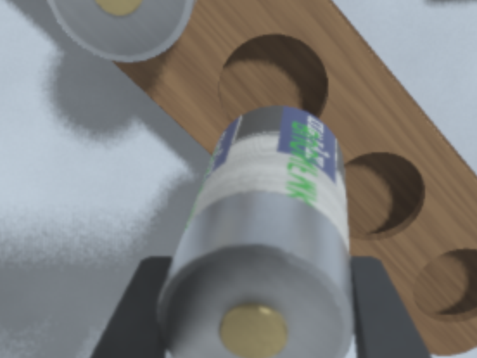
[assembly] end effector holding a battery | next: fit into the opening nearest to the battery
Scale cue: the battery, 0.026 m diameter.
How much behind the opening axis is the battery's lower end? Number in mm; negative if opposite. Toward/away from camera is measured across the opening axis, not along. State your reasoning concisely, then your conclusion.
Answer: Tip at [278, 168], opening at [273, 90]
Gap along the axis ≈ 36.5 mm
Pushed straight in, it lands at [274, 105]
Its miss has a component of 14.9 px away from the viewer
Scale that way ≈ 3.98 px/mm
Offset = 14.9 / 3.98 = 3.7 mm
Answer: 3.7
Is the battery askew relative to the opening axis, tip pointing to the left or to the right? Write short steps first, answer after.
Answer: Tip at [278, 168]
50 mm back along its center line: [254, 329]
If it were straight, that would be at [288, 330]
The difference has a component of 33.8 px to the left
At about 7.61 px/mm, that's 33.8 / 7.61 = 4.4 mm
Its back end leans asin(4.4 / 50) = 5° that way, so its tip points to the right
Answer: right
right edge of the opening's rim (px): [328, 86]
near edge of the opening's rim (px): [269, 34]
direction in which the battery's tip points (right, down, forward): [0.09, -0.54, 0.84]
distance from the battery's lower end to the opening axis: 3.7 mm
